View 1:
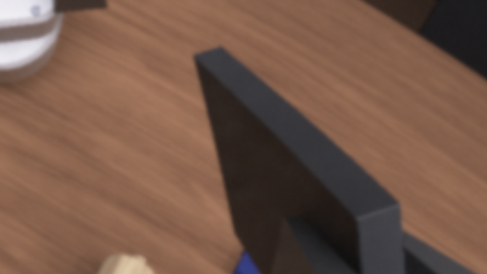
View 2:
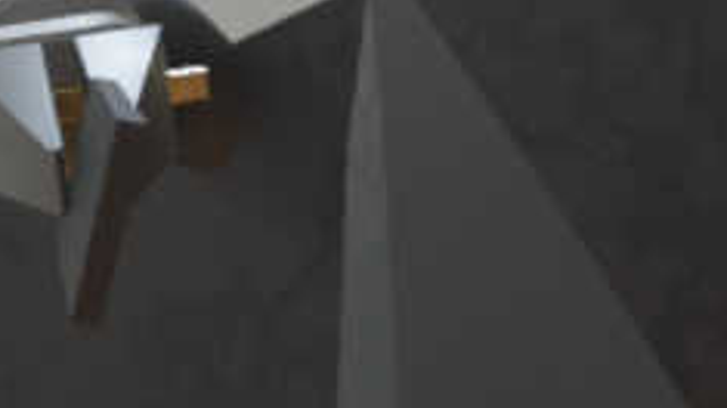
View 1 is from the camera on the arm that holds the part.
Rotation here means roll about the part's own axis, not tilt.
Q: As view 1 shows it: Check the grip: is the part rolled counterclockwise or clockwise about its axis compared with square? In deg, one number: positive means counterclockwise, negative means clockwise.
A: 21

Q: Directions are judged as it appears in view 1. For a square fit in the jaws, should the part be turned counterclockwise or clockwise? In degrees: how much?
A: 21° clockwise

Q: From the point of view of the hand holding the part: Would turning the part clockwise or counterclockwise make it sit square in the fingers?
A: Clockwise
